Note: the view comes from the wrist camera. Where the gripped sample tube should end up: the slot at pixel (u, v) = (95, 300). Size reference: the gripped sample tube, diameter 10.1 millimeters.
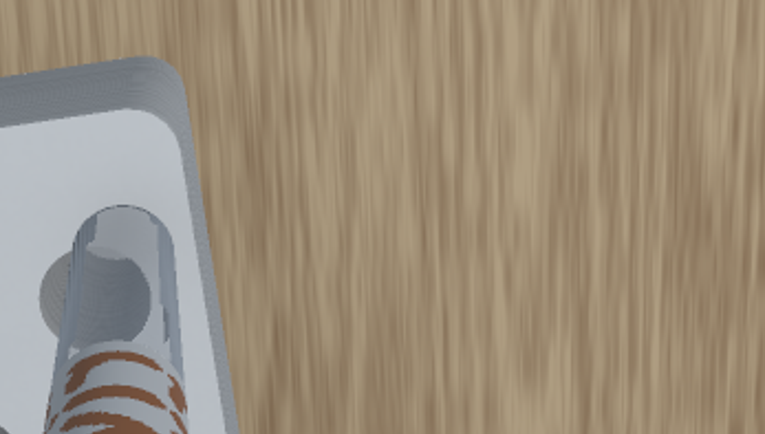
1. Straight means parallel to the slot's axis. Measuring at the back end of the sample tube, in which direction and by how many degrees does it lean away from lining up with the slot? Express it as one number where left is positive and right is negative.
-3°

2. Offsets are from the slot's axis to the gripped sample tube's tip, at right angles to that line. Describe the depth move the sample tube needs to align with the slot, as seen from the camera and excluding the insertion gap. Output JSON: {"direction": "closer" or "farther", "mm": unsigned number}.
{"direction": "farther", "mm": 6.5}

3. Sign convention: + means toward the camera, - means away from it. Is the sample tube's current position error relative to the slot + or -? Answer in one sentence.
The error is +.

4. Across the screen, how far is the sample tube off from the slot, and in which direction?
1.7 mm to the right

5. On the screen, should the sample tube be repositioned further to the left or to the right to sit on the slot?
It should be repositioned further to the left.
